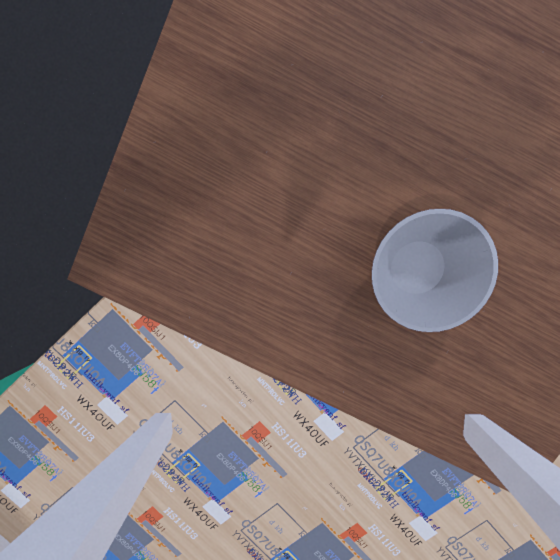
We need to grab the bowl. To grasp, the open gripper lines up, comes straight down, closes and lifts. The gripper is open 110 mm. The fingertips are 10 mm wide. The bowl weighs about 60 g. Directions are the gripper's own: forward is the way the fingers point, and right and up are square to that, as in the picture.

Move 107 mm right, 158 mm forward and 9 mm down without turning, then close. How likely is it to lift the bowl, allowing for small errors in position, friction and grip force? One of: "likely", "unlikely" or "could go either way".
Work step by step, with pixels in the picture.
Open fingertips: [356, 321] and [478, 321]
Their height above the table: 10 mm
Way in: clear.
The fingers overlap it by 25 mm from their tips.
They only catch its edge, so the first finger pushes it aside.
Answer: unlikely

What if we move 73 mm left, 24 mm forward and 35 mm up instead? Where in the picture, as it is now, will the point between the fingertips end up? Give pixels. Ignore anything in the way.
[148, 316]

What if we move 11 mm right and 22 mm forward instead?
[335, 392]
